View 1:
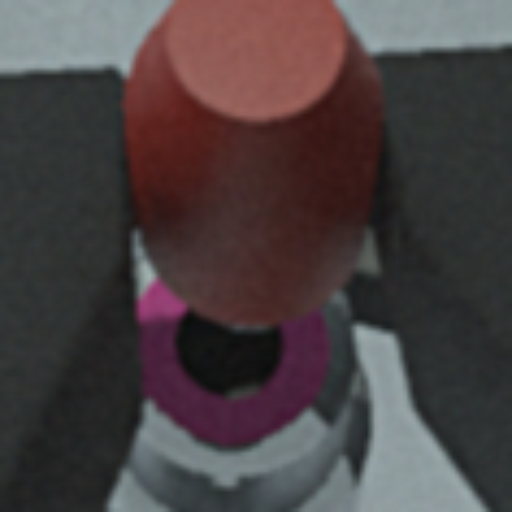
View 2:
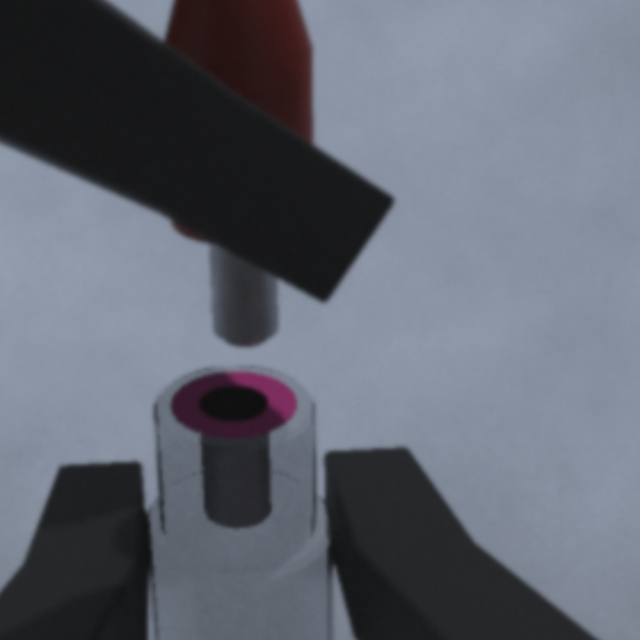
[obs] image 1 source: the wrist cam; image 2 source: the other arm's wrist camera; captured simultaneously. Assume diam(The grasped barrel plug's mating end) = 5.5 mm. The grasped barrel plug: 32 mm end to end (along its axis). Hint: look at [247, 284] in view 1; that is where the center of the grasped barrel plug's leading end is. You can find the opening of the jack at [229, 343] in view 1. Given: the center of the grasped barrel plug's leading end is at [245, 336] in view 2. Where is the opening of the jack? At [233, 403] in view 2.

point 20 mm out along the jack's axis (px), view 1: [230, 214]
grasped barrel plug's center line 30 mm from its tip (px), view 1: [254, 52]
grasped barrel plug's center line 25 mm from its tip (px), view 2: [236, 47]
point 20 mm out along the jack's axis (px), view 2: [224, 190]
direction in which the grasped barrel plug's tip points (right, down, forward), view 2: [0.08, 0.90, 0.42]
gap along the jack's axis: 6.9 mm
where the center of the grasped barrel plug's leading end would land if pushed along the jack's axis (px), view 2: [248, 406]
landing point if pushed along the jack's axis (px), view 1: [246, 326]

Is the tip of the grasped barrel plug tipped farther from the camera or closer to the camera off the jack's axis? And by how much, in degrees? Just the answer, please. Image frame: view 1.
0°

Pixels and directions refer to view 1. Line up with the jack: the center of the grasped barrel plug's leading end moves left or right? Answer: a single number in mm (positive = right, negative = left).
-1.0
